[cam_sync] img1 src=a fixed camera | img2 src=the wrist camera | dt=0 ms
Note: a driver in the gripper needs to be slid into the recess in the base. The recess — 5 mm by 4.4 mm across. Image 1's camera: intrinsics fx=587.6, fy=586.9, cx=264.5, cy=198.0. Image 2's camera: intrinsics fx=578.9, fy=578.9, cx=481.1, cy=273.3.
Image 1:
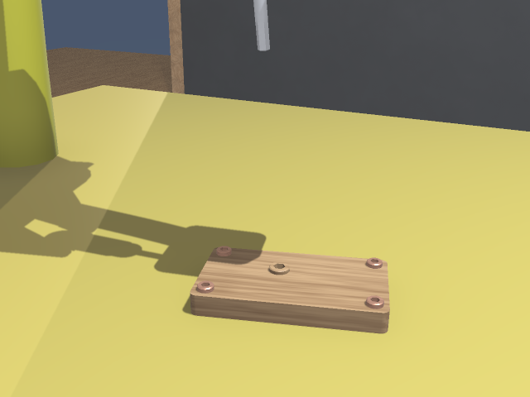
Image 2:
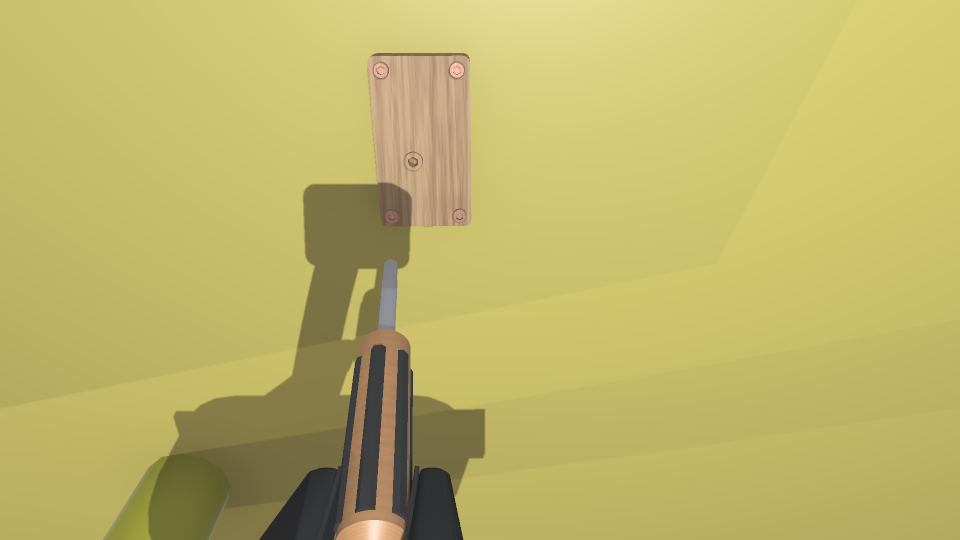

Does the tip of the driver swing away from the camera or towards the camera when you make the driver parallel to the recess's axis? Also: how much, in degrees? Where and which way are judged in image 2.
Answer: Away, 3 degrees
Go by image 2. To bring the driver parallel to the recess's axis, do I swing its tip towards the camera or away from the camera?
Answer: Away
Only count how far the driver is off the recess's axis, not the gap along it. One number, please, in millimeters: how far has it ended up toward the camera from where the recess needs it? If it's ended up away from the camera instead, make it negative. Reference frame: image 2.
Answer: -6.8 mm
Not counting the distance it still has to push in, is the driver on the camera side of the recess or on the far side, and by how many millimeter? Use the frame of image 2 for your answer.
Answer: On the far side, 6.8 mm.
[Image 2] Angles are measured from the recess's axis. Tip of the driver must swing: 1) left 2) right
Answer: 2
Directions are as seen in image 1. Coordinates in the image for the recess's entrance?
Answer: x=279, y=266
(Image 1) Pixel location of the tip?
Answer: x=263, y=49
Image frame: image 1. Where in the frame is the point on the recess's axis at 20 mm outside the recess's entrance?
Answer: x=280, y=222
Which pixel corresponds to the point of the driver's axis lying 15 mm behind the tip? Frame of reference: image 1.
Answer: x=260, y=7
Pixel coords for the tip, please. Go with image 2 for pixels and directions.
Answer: x=391, y=264
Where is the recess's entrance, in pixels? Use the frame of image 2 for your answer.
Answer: x=413, y=162
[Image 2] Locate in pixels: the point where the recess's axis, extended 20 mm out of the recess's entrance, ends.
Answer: x=409, y=176
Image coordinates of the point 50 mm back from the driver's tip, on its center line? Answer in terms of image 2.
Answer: x=384, y=368
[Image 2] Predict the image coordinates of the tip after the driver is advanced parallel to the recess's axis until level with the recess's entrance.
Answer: x=412, y=177
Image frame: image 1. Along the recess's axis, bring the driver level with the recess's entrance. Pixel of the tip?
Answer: x=263, y=264
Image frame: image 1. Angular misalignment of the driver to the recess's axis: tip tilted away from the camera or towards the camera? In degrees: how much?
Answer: Away, 3 degrees
